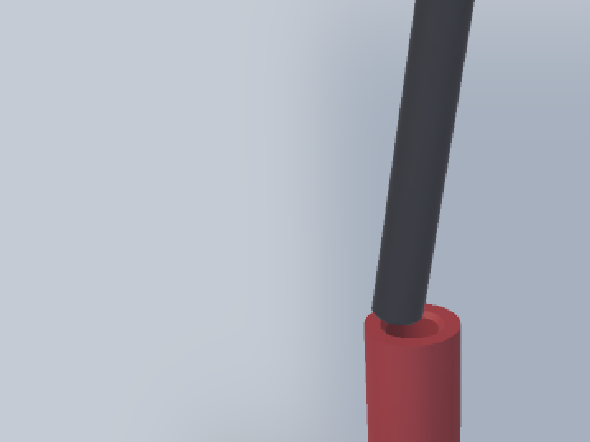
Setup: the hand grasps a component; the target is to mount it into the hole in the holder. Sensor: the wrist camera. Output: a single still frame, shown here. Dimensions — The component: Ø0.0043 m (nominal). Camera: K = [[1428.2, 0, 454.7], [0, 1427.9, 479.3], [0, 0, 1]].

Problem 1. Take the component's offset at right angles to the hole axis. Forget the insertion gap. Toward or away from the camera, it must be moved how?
Away from the camera
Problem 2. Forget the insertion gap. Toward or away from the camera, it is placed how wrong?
Too much toward the camera
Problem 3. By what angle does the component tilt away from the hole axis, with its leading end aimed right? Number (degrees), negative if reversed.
-9
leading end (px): (396,315)
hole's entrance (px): (412,323)
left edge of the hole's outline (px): (385,324)
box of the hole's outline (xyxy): [385, 312, 438, 336]
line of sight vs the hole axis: 63°
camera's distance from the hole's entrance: 12.0 cm
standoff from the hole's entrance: 1.6 mm
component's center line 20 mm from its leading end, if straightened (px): (390,73)
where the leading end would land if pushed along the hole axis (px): (397,333)
